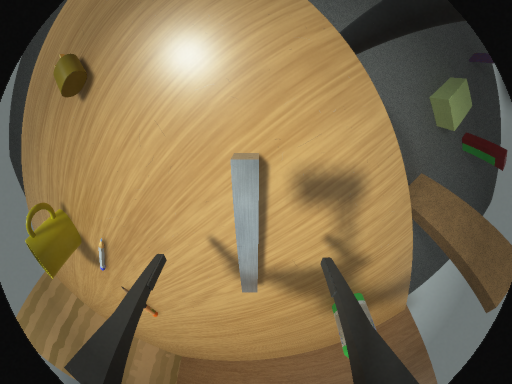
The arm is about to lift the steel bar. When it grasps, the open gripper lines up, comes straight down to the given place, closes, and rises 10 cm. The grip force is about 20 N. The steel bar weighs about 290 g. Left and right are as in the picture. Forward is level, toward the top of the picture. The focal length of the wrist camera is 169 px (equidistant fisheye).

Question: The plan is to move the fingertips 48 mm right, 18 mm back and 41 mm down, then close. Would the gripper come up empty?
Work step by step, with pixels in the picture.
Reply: Open fingertips: (244, 239) and (351, 234)
Their height above the table: 6 mm
Way in: a finger hits the steel bar at (242, 249).
Answer: Yes

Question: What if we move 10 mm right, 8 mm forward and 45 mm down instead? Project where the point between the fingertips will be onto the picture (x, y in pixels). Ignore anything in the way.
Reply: (257, 210)

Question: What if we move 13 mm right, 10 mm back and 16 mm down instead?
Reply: (262, 255)

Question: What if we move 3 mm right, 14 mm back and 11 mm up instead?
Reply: (245, 291)
